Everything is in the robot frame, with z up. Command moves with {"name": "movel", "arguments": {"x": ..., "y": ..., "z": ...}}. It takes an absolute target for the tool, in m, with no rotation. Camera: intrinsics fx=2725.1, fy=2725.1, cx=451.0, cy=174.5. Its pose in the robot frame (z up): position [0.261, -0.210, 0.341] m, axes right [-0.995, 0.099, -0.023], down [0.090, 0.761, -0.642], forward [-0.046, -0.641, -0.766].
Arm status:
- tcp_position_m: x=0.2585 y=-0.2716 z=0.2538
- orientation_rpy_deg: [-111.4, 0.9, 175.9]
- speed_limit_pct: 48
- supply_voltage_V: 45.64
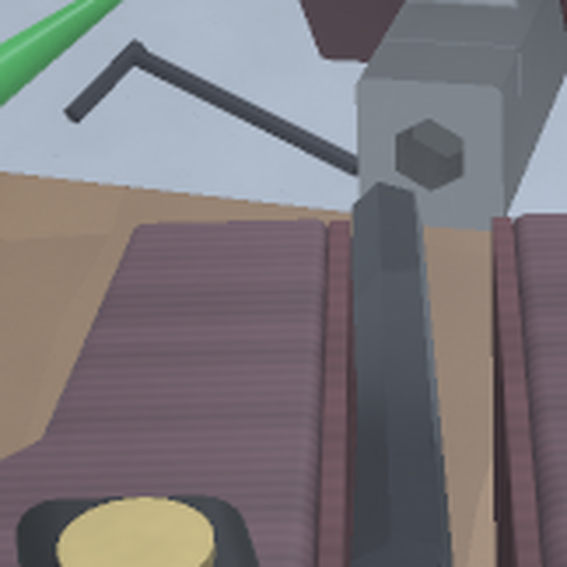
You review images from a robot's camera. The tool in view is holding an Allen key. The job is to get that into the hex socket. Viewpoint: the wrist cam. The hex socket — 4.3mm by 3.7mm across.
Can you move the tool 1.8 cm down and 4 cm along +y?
{"name": "movel", "arguments": {"x": 0.2585, "y": -0.2316, "z": 0.2358}}

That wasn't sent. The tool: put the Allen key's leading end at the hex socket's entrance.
{"name": "movel", "arguments": {"x": 0.2557, "y": -0.2808, "z": 0.2472}}
